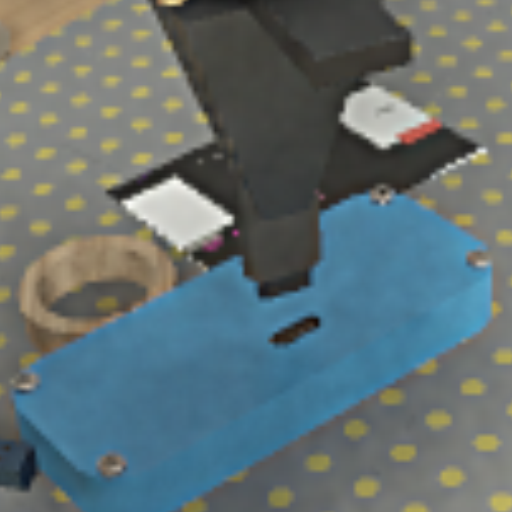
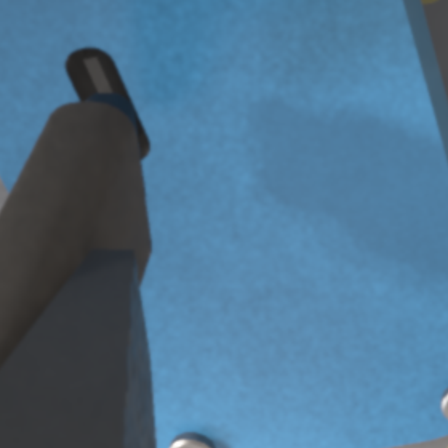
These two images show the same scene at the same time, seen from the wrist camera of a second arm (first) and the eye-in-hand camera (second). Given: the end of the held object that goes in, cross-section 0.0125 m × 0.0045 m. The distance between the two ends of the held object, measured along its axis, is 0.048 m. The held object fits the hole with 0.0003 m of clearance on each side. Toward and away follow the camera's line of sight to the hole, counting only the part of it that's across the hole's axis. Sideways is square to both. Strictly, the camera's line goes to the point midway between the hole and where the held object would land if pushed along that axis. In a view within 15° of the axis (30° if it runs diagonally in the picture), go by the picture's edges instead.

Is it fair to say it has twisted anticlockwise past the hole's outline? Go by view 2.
No
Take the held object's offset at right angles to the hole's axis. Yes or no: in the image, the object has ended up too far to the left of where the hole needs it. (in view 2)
No
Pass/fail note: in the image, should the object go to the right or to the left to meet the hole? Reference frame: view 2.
To the left
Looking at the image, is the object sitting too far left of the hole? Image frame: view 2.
No
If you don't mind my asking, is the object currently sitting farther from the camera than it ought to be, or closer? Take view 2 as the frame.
closer
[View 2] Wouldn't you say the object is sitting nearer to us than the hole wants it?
Yes
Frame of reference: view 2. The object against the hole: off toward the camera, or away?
toward the camera
